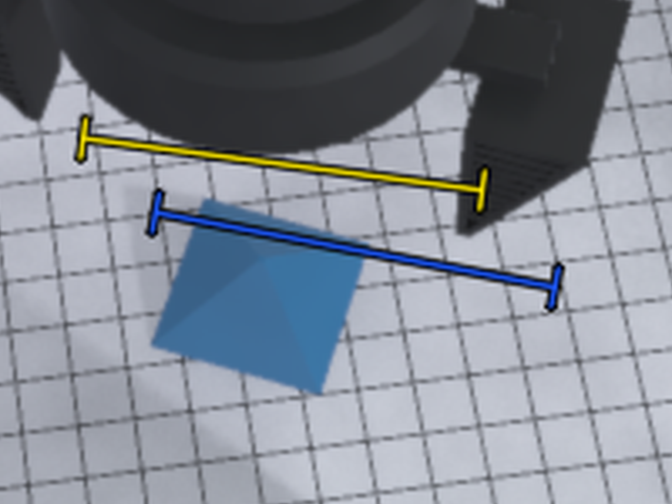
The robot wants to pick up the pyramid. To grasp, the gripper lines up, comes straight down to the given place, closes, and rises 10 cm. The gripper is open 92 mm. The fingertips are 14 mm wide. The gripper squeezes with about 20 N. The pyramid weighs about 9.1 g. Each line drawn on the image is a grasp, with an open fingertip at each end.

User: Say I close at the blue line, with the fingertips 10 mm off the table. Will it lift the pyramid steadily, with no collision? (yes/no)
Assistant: no
